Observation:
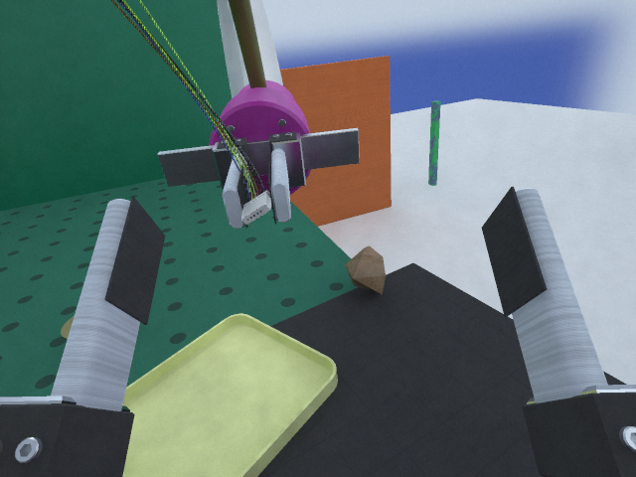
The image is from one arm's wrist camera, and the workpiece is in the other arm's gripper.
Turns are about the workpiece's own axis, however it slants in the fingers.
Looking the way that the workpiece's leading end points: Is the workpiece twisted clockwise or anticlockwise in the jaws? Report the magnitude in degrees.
26.6 degrees clockwise
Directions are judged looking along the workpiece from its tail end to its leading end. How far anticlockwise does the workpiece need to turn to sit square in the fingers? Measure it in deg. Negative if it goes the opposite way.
26.6
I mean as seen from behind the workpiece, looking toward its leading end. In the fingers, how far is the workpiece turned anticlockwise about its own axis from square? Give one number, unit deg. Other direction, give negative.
-26.6
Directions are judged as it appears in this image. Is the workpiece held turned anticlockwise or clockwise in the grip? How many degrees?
26.6 degrees anticlockwise
